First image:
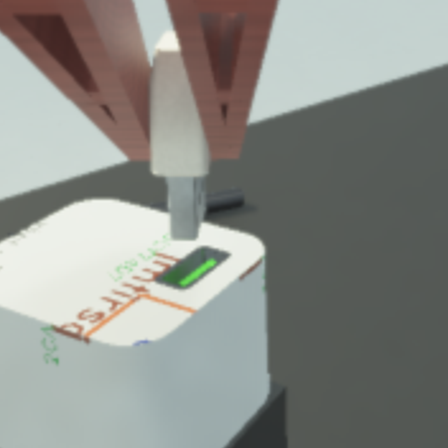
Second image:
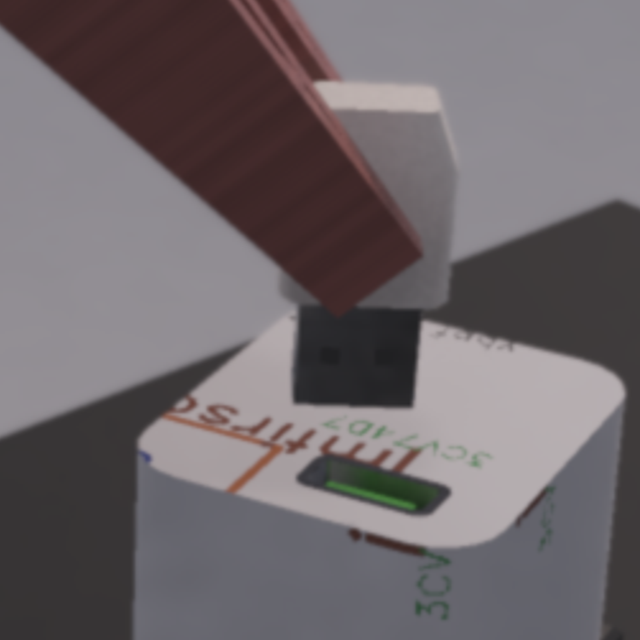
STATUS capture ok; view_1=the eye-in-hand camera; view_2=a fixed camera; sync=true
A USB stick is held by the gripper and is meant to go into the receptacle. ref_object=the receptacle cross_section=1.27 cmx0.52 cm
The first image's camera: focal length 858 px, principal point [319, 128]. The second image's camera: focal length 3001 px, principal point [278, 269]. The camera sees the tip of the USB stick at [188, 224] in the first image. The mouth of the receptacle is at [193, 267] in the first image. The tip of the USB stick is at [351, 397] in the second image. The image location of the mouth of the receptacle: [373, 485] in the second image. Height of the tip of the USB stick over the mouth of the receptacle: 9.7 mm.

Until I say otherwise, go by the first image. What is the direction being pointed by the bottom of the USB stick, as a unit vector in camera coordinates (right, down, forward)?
[-0.01, 0.94, 0.33]

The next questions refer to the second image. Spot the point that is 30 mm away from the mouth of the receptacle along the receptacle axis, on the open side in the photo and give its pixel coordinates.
[391, 208]

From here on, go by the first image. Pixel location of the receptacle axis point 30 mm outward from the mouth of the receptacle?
[183, 105]

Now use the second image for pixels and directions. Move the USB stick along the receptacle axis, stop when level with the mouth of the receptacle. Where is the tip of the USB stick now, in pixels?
[346, 484]

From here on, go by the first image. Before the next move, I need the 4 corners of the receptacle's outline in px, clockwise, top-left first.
[159, 280], [202, 248], [226, 254], [184, 287]

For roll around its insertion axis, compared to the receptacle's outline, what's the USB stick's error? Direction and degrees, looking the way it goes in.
Counterclockwise 29°

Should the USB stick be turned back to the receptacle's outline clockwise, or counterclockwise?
clockwise

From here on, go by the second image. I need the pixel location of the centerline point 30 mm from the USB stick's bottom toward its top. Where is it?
[374, 115]

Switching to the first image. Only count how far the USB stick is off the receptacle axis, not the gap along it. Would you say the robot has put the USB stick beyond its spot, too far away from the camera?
No

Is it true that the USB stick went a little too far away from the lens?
No

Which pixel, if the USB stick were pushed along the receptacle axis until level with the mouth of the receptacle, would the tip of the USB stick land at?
[191, 274]

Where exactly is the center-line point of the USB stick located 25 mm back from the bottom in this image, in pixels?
[182, 82]
